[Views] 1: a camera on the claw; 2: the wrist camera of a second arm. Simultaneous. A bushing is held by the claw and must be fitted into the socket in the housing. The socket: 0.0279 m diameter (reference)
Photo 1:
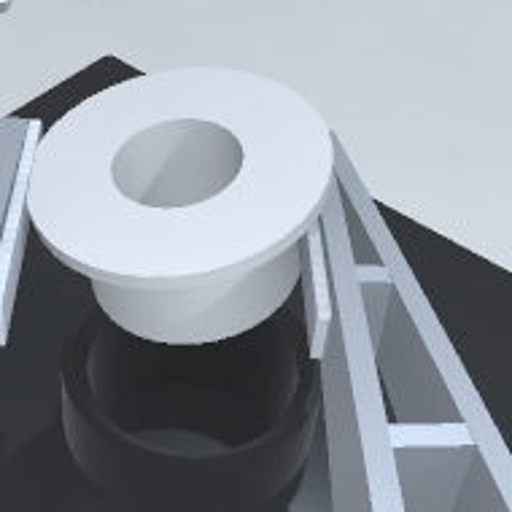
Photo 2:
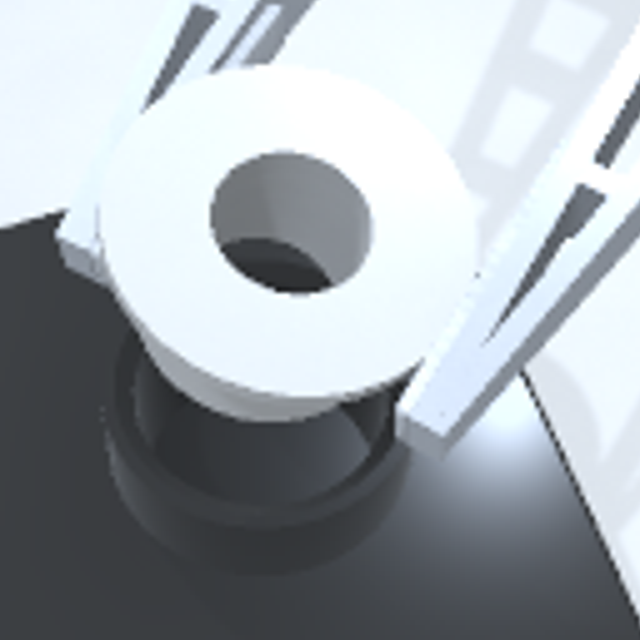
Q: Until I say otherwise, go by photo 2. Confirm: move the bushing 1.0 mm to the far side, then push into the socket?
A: No. Tilt the bushing's rear end 9.0° left and 4.9° to the far side, pivoting on its bottom. Then make that move, and push it straight in.
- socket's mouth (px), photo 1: (193, 357)
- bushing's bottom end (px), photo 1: (196, 261)
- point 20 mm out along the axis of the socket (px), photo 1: (202, 253)
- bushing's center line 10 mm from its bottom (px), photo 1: (184, 202)
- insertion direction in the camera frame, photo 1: [-0.02, 0.84, 0.55]
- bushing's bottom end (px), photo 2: (263, 303)
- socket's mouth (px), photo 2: (261, 381)
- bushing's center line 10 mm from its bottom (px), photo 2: (280, 255)
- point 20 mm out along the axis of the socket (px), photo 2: (261, 282)
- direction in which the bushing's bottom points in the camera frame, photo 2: [-0.12, 0.31, 0.94]
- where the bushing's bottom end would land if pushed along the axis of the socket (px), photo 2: (262, 389)
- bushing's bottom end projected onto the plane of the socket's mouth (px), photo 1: (189, 353)
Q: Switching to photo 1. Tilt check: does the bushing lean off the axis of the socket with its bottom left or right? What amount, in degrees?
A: right, 10.2°
